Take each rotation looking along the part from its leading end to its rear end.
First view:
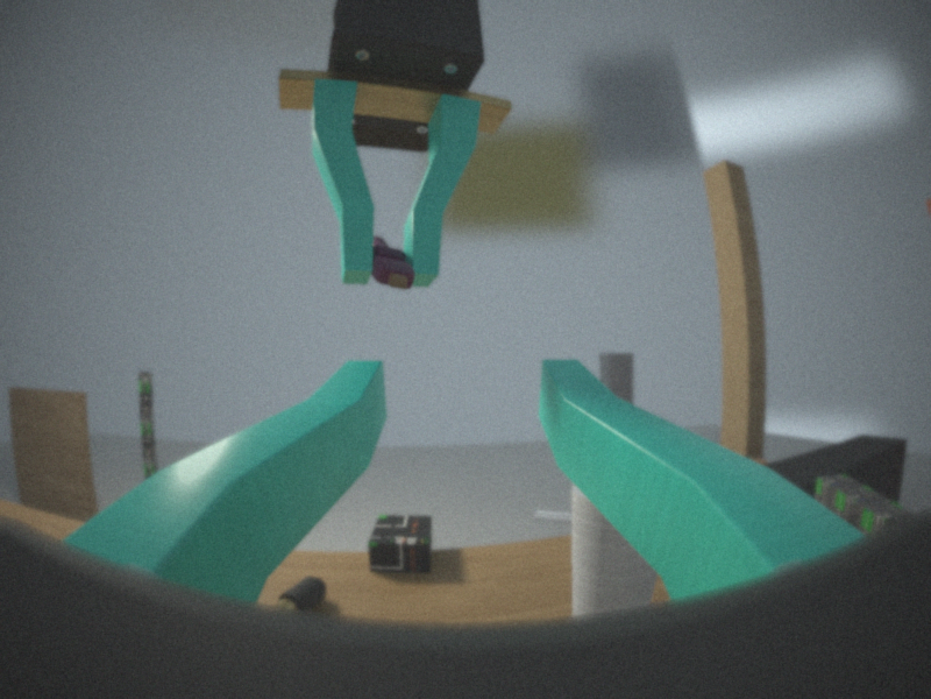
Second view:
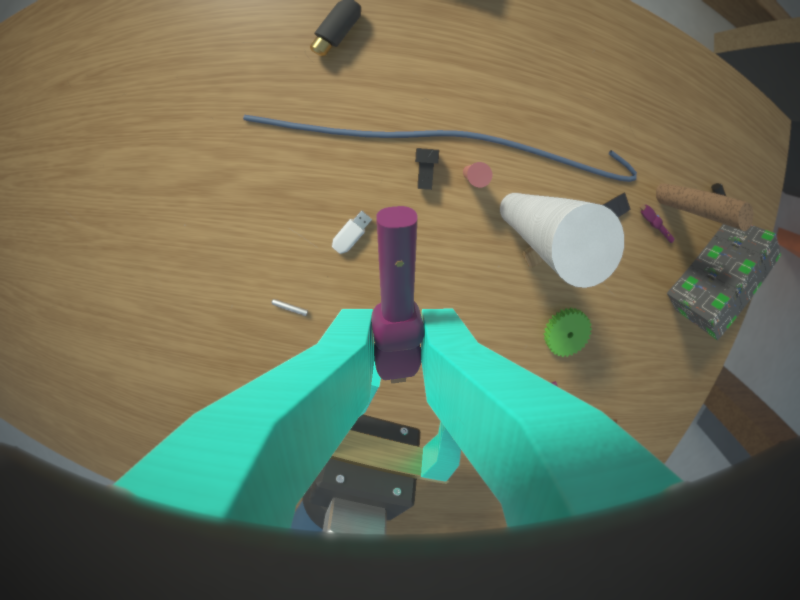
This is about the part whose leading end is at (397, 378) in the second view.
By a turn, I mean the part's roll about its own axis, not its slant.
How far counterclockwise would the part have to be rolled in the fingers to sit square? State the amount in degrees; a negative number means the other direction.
8
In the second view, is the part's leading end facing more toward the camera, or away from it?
away
